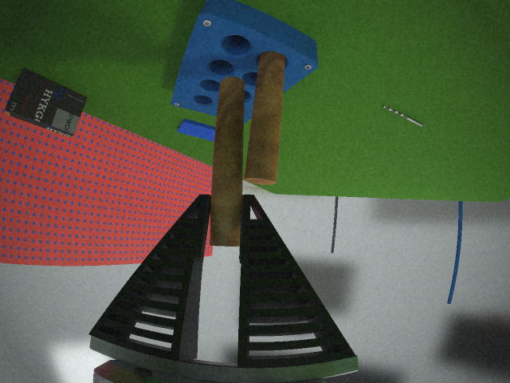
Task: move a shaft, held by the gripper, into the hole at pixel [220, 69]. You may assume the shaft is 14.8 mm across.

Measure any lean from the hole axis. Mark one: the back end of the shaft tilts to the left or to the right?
right
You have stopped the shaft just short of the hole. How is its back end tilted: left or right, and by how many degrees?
Right, 4°
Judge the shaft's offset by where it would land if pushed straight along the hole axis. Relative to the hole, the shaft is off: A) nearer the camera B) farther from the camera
A
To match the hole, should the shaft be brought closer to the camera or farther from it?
Farther
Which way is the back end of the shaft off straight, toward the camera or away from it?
Toward the camera, by 7°.
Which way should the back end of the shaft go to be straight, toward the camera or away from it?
Away from the camera, by 7°.
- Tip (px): (232, 84)
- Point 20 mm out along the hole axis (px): (214, 94)
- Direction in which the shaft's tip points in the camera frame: [0.00, -0.97, 0.22]
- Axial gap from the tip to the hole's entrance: 12 mm
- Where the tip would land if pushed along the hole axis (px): (235, 69)
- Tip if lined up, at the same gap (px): (217, 84)
